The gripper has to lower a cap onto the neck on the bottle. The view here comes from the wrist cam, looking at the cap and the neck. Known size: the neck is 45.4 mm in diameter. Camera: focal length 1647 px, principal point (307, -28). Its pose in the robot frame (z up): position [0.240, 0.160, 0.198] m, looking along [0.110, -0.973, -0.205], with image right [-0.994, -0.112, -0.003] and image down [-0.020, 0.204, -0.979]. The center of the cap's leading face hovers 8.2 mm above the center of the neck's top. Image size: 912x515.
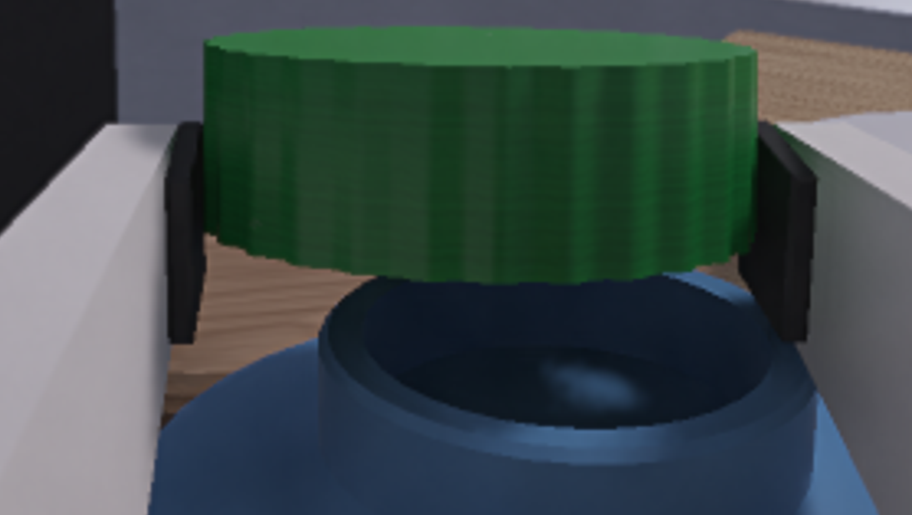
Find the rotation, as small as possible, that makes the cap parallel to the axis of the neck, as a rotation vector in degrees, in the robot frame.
[-10, 0, 0]
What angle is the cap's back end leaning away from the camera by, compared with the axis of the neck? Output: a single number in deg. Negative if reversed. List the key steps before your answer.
If it were straight, the cap would be seen about 70° from end-on
It's seen about 80° from end-on
Its back end leans 80 - 70 = 10° further from the camera, so its leading end points nearer to the camera
So: 10
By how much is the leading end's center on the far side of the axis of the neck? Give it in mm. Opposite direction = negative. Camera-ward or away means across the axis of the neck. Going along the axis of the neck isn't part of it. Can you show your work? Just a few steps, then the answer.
Leading end at (473, 225), neck at (563, 333)
Gap along the axis ≈ 8.2 mm
Pushed straight on, it lands at (472, 306)
Its miss has a component of 22.6 px further from the camera
Scale that way ≈ 4.33 px/mm
Offset = 22.6 / 4.33 = 5.2 mm
So: 5.2
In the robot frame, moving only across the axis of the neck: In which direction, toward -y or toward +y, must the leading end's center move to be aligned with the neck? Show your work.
Move to the right ≈ 8.6 mm, along [-1.00, 0.02, 0.00]
Move further from the camera ≈ -5.2 mm, along [-0.02, -1.00, 0.00]
y: 8.6 × 0.02 + -5.2 × -1.0 = 5.4 mm
So: +y
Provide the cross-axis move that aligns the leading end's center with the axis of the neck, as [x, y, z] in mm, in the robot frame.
[-8.4, 5.4, 0.0]
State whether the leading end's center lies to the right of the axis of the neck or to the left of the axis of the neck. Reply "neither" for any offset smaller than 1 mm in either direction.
Left
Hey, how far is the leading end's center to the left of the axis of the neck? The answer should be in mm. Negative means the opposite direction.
8.6
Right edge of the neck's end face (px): (806, 346)
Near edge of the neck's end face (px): (568, 447)
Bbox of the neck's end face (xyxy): [328, 246, 808, 447]
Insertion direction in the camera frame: [0.00, 0.98, 0.20]
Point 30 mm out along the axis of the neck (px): (572, 16)
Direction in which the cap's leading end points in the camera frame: [-0.01, 1.00, 0.03]
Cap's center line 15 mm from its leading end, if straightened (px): (476, 72)
